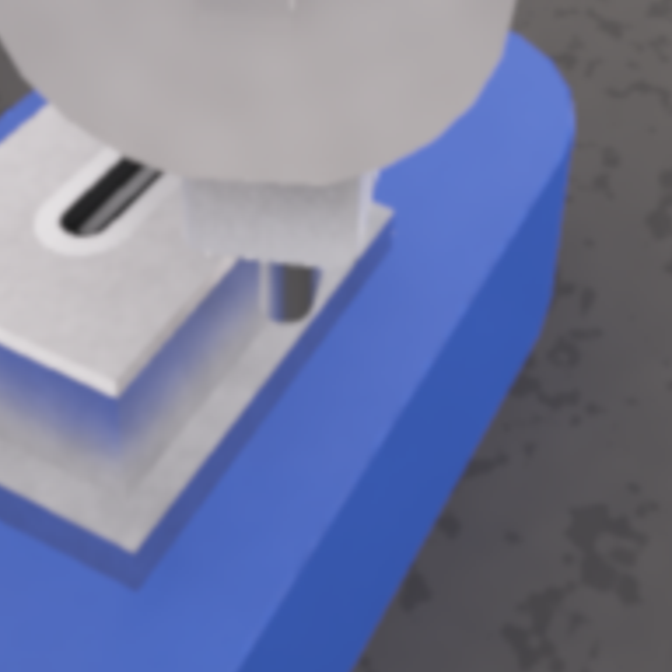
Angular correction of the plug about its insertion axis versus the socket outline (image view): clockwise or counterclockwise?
clockwise

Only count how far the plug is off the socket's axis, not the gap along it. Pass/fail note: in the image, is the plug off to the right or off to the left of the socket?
Off to the right

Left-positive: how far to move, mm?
8.9 mm

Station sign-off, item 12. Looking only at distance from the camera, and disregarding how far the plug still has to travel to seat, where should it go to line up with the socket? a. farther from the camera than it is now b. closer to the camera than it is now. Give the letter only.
a
